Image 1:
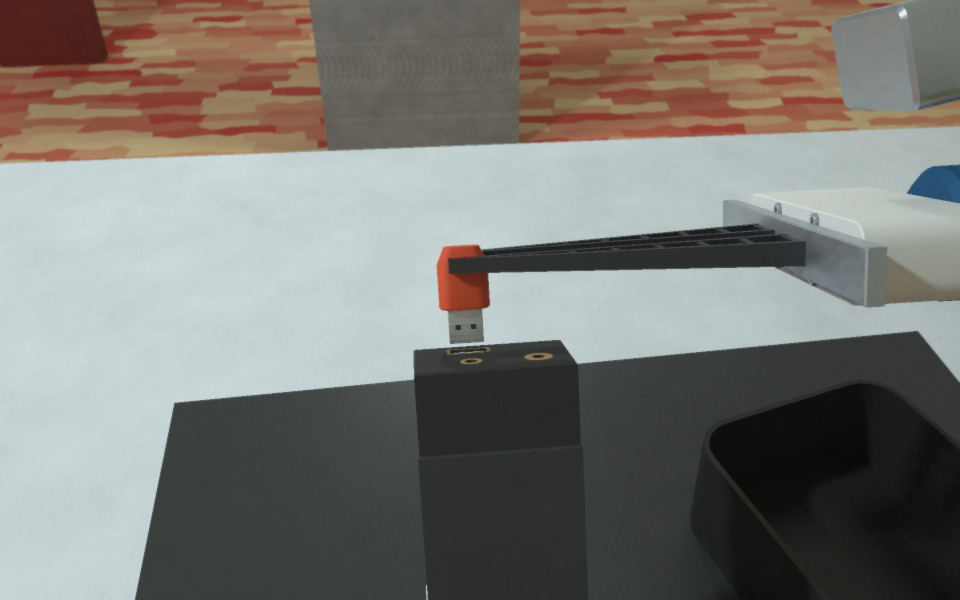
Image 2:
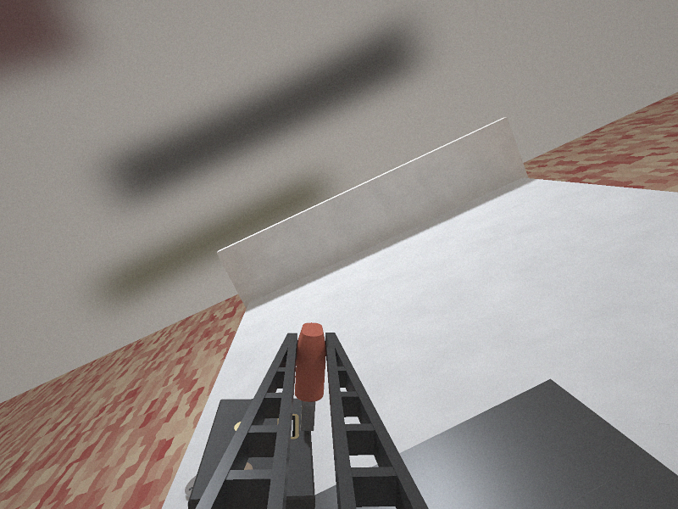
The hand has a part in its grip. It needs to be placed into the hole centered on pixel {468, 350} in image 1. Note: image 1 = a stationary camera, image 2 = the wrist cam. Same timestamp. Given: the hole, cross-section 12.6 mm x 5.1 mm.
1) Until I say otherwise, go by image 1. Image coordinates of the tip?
x=466, y=341
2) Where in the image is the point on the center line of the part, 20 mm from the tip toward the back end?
x=463, y=285
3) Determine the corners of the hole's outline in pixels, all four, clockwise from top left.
x=449, y=350, x=486, y=347, x=487, y=351, x=450, y=353
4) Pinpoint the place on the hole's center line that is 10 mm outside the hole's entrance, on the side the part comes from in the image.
x=466, y=322
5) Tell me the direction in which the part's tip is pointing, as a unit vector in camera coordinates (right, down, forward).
[0.06, 0.99, 0.15]
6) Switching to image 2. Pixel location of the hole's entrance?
x=288, y=426
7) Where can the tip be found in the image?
x=307, y=421
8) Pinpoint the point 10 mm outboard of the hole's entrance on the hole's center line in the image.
x=288, y=399
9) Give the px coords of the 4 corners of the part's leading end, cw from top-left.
x=301, y=411, x=313, y=411, x=313, y=431, x=300, y=431
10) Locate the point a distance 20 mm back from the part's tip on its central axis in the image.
x=310, y=367
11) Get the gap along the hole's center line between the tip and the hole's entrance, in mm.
2
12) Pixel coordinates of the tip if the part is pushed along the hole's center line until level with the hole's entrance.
x=307, y=425
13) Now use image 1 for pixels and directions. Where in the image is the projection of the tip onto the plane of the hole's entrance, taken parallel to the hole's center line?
x=467, y=346
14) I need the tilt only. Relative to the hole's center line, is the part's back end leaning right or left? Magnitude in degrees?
0 deg
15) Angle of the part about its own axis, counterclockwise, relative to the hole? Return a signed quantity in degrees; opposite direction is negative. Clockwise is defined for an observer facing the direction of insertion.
-2
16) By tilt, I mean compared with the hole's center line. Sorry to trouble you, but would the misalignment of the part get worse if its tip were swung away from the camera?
No
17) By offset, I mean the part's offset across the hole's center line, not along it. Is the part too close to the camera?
No.
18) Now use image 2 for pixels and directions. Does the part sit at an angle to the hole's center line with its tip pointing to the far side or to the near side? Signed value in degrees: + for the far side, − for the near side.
0
